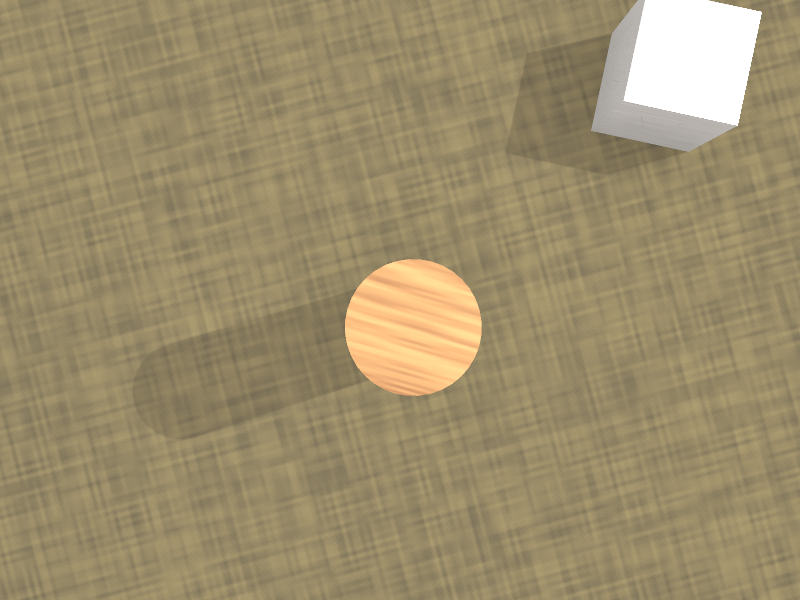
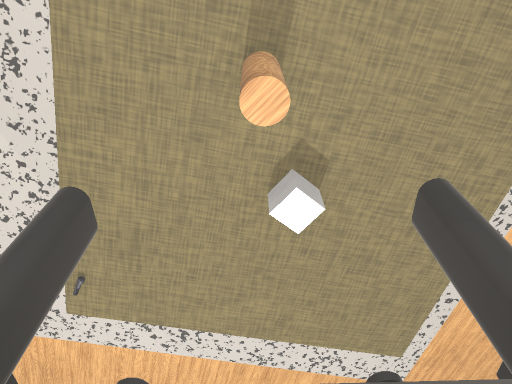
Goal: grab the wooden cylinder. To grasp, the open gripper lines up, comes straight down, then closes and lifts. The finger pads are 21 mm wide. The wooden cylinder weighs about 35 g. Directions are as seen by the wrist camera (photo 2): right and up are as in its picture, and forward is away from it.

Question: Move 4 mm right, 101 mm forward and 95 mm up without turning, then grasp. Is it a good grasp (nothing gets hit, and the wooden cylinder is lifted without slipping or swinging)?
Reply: No.

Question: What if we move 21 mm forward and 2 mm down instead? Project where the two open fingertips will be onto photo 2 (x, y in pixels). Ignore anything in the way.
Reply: [117, 215] and [391, 208]

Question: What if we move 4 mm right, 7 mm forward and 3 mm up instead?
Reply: [114, 203] and [415, 196]

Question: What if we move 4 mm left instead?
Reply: [83, 212] and [403, 204]

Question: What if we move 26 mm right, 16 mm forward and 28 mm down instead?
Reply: [182, 283] and [464, 276]
